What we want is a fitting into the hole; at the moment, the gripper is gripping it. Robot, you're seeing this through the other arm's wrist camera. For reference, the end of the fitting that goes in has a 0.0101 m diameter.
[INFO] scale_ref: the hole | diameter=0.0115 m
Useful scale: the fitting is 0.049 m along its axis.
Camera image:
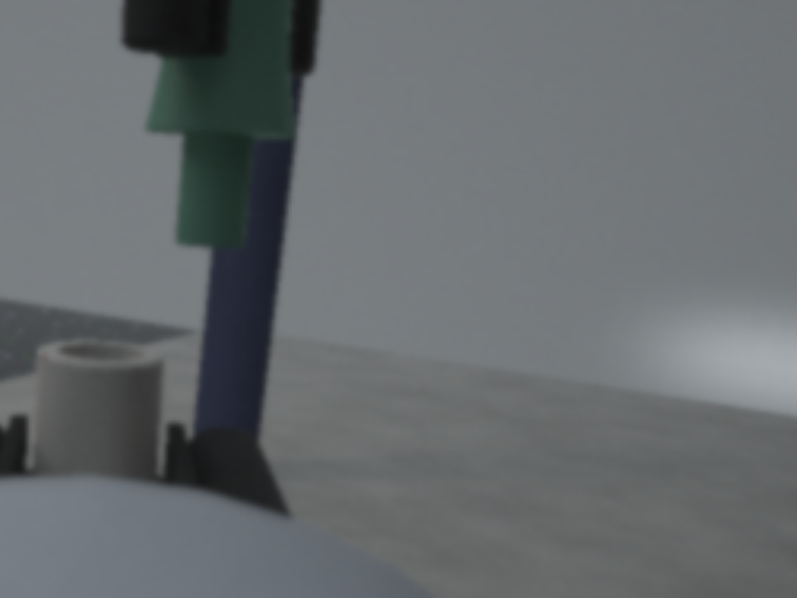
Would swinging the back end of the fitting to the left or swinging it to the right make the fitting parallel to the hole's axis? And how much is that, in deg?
0 degrees
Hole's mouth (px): [101, 351]
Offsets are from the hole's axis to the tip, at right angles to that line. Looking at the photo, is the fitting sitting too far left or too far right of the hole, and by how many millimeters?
Too far right, 13.8 mm
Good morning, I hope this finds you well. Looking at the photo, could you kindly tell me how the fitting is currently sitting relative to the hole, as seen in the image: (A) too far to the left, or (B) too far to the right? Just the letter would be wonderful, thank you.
B
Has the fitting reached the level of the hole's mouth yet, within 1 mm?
No
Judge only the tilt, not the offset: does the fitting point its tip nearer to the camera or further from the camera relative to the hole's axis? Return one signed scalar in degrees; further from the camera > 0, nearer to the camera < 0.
-1
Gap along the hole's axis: 13.0 mm
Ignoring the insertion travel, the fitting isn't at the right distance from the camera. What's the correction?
Bring it closer to the camera.
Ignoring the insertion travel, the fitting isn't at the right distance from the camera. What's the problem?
It's too far from the camera.
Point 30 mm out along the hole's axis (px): [114, 112]
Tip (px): [209, 245]
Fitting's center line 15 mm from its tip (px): [218, 138]
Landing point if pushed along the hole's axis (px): [202, 334]
